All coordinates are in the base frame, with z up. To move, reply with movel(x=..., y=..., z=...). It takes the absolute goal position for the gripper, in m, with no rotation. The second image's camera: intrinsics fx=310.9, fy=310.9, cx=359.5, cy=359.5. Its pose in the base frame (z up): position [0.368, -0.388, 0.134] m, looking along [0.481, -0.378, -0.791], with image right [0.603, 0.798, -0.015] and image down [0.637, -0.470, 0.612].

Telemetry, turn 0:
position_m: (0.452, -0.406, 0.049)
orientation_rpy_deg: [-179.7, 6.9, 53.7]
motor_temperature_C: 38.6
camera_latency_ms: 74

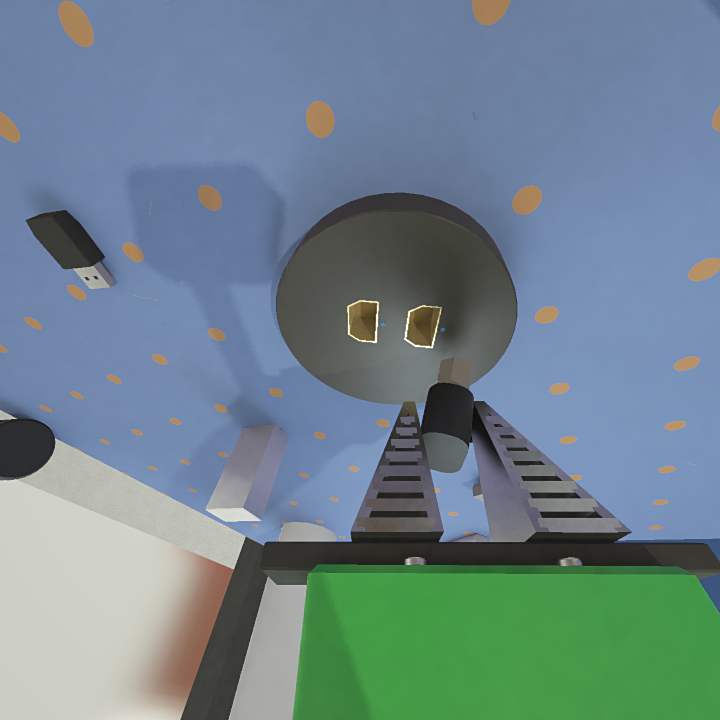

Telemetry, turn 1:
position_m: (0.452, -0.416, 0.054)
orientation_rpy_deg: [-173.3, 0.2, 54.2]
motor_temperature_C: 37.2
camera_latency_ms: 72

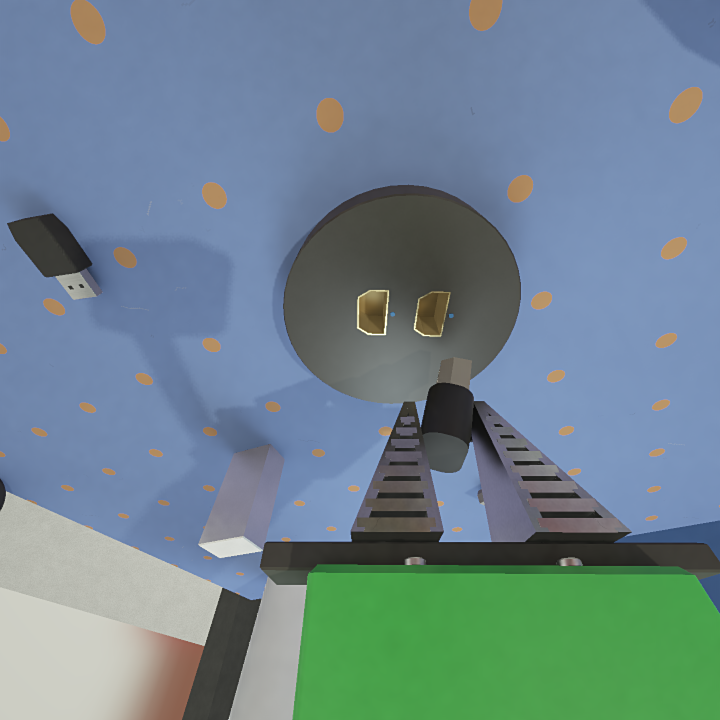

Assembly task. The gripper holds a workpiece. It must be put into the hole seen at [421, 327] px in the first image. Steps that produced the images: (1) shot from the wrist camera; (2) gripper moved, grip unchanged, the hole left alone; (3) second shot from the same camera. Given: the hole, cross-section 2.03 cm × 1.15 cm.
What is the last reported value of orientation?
[-173.3, 0.2, 54.2]

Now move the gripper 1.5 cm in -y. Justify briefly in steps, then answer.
Now at (0.452, -0.416, 0.054)
Move by (0.000, -0.015, 0.000)
x: 0.452 + 0.000 = 0.452
y: -0.416 - 0.015 = -0.431
z: 0.054 + 0.000 = 0.054
So: movel(x=0.452, y=-0.431, z=0.054)
